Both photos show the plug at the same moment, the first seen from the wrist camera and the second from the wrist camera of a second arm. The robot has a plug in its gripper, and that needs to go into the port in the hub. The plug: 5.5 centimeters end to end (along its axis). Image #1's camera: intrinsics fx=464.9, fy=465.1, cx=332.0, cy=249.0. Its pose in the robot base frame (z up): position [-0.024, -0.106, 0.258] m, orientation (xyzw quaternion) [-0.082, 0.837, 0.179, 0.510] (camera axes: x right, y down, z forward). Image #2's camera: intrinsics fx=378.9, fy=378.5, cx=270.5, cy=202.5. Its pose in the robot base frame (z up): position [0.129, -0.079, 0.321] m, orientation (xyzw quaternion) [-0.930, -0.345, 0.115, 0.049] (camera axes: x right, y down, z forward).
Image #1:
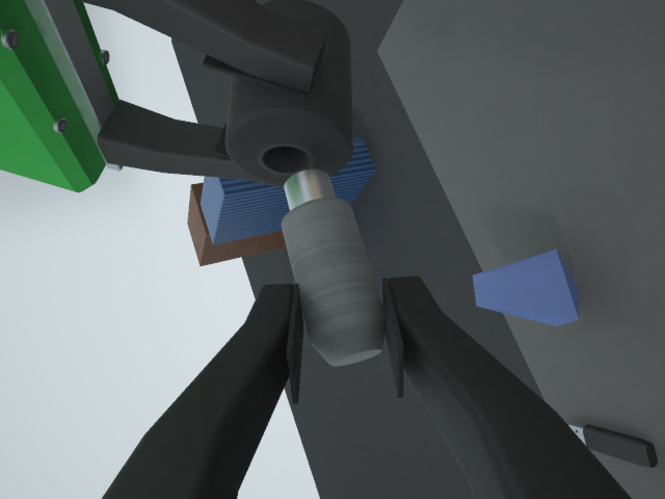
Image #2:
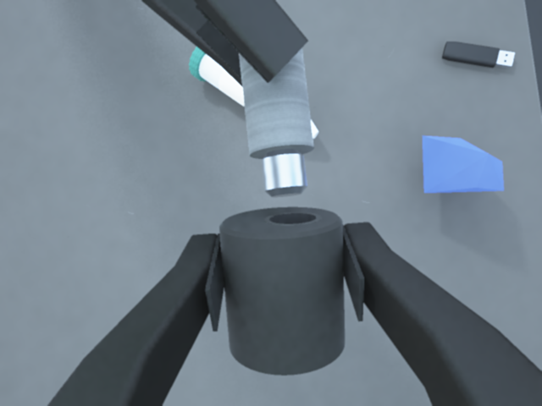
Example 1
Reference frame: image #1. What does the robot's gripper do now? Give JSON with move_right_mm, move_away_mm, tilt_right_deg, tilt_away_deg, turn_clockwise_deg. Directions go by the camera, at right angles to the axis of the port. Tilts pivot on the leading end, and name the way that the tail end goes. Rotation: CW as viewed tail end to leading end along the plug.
{"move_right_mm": -5.9, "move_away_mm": 1.0, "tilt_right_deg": -14, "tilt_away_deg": 2, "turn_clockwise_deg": 0}
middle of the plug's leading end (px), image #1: [305, 177]
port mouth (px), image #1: [286, 160]
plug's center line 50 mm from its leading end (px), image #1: [350, 338]
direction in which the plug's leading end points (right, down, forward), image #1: [-0.25, -0.89, 0.39]
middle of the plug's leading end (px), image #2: [286, 195]
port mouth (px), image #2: [292, 218]
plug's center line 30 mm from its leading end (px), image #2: [276, 104]
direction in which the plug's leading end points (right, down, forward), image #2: [0.11, 0.99, -0.06]
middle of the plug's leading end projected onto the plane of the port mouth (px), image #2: [287, 214]
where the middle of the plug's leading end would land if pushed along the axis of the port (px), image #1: [305, 159]
